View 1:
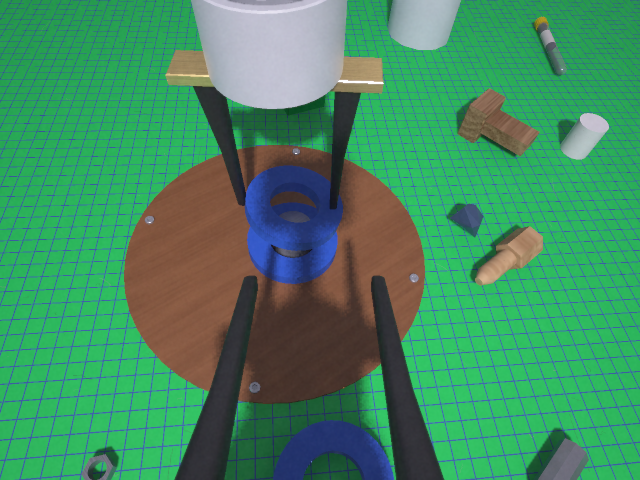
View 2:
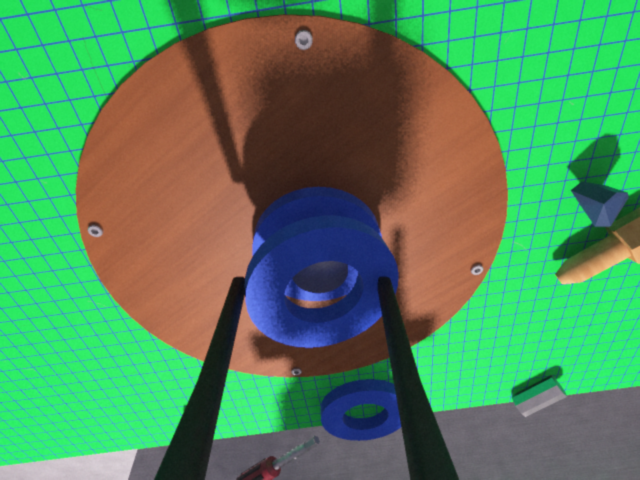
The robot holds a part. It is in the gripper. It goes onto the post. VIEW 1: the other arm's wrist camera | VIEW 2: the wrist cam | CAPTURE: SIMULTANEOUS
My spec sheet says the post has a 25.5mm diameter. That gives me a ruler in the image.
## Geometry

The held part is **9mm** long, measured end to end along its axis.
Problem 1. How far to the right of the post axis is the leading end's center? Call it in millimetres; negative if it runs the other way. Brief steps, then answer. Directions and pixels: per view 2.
Leading end at [320, 279], post at [319, 272]
Gap along the axis ≈ 10.6 mm
Pushed straight on, it lands at [318, 263]
Its miss has a component of 0.3 px left
Scale that way ≈ 2.26 px/mm
Offset = 0.3 / 2.26 = 0.1 mm
Answer: -0.1
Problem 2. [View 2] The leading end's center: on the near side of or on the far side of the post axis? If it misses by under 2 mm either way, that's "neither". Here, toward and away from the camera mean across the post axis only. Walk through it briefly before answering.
View 2: leading end at [320, 279], post at [319, 272]
View 1: leading end at [293, 210], post at [293, 226]
Let g be the gap along the axis, d the offset away from view 2's camera, and s the offset to the right in view 2
s ≈ -0.1 mm
In view 2 it looks 3.0 mm out along the axis: 0.64 g + 0.76 d = 3.0
In view 1 it looks 10.2 mm out along the axis: 0.58 g - 0.82 d = 10.2
Solving: g = 10.6 mm, d = -5.0 mm
Answer: near side
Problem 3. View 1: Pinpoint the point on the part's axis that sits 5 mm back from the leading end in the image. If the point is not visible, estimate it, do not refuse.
[294, 205]
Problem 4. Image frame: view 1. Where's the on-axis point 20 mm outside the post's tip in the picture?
[293, 207]
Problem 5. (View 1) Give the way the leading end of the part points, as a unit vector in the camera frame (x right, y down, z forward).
[-0.21, 0.56, 0.80]
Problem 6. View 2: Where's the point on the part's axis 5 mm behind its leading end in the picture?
[322, 287]
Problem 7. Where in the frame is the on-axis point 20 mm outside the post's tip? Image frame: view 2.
[322, 304]
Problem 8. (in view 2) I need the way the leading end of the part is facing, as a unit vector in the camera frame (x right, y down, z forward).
[-0.20, -0.55, 0.81]
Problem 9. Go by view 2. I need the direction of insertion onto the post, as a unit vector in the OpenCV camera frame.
[-0.05, -0.57, 0.82]
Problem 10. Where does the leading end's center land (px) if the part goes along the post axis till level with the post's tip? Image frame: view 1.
[293, 220]
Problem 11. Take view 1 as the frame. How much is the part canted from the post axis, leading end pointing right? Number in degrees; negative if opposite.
-8
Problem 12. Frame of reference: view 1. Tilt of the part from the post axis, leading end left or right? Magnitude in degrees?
left, 8 deg
